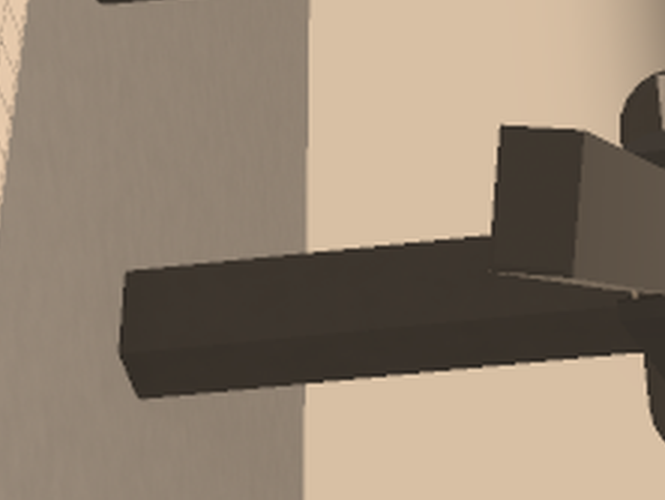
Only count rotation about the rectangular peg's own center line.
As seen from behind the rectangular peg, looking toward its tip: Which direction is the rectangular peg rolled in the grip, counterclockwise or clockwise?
Counterclockwise
